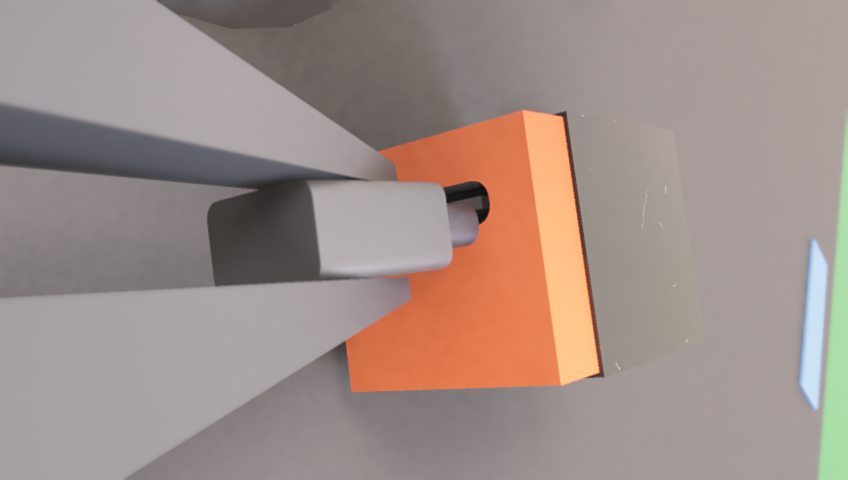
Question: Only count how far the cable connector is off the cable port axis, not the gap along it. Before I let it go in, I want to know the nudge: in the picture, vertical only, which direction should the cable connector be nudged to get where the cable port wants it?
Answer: Up
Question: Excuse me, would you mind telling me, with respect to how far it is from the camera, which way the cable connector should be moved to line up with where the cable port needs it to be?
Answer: Farther from the camera
